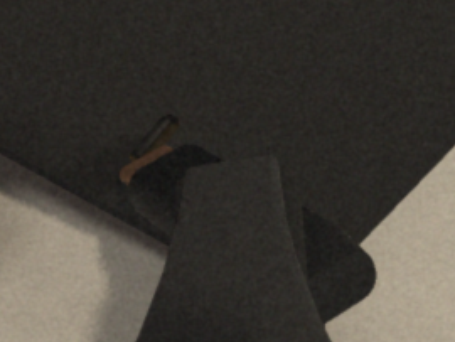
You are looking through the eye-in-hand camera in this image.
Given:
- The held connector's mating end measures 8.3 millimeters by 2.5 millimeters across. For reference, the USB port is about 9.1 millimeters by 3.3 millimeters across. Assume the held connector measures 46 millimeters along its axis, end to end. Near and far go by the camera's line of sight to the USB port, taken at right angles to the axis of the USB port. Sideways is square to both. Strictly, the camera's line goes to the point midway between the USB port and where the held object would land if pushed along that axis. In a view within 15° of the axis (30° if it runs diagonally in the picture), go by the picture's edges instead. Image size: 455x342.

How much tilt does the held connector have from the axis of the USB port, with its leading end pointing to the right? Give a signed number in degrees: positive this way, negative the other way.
-15

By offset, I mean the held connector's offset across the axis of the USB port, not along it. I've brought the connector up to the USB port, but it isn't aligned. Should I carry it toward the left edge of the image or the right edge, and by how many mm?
The right edge, 3 mm

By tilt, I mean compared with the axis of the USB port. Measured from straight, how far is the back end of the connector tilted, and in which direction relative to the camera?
9°, toward the camera

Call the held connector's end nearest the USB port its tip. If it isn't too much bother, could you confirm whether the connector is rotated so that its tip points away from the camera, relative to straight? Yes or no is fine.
Yes

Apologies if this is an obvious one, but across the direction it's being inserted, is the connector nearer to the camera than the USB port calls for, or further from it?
further

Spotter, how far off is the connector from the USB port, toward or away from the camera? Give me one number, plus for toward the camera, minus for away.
-1 mm

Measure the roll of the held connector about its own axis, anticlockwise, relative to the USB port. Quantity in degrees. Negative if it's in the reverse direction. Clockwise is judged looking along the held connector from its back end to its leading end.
-33

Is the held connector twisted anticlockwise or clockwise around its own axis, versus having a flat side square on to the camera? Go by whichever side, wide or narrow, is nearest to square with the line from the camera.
Clockwise
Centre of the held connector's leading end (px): (145, 163)
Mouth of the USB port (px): (154, 140)
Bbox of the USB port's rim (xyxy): [130, 114, 179, 165]
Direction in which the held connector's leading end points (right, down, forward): [-0.45, -0.31, 0.83]
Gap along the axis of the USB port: 2 mm
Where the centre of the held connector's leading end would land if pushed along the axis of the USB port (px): (141, 155)
